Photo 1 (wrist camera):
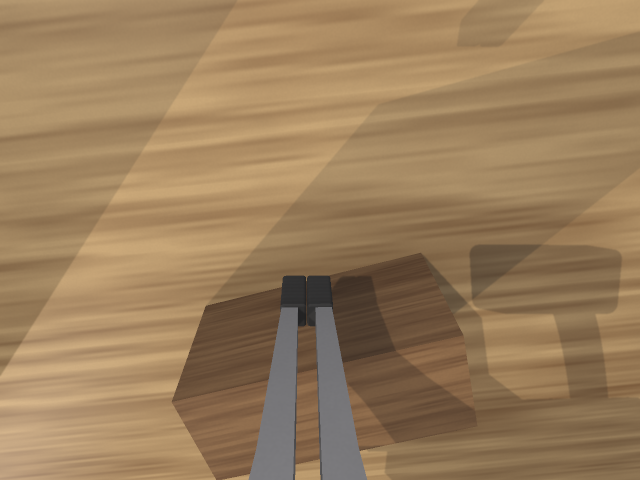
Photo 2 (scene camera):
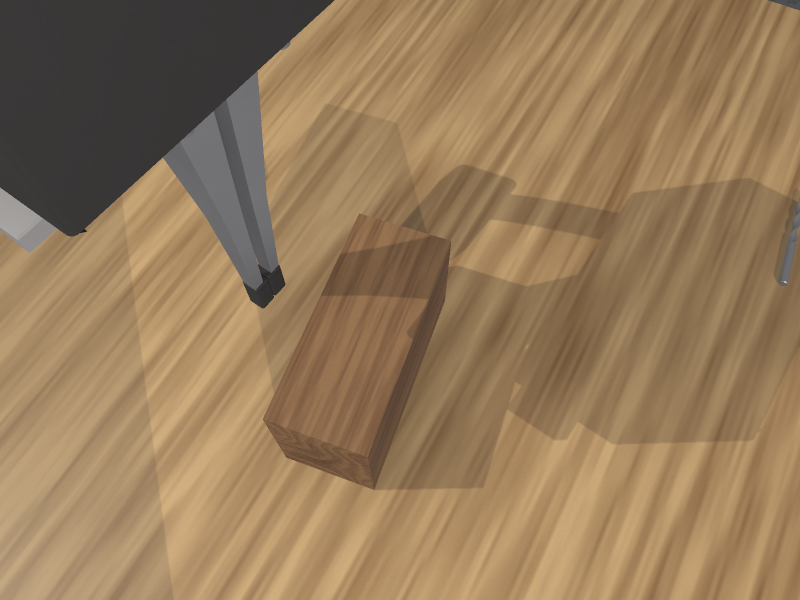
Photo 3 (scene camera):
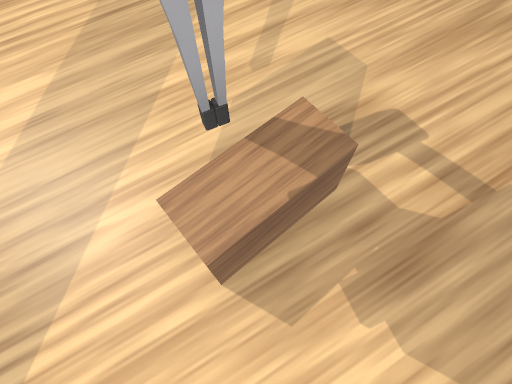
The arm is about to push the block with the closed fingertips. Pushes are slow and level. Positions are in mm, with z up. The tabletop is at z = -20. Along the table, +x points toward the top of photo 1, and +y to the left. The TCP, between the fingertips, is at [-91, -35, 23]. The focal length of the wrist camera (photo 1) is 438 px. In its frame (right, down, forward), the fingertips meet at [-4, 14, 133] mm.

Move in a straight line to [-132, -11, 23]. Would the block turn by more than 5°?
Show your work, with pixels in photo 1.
The push goes from [306, 285] to [238, 386].
In photo 1, it goes mostly down.
The center of mass is at [325, 359]. Projected to the push's height, it's at [327, 391].
The push's line passes left of the center of mass.
Pushing down, left of the center of mass, turns it counterclockwise.
Answer: Yes

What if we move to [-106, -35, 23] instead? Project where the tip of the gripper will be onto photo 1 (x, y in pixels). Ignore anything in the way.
[307, 324]

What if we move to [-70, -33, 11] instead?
[297, 204]
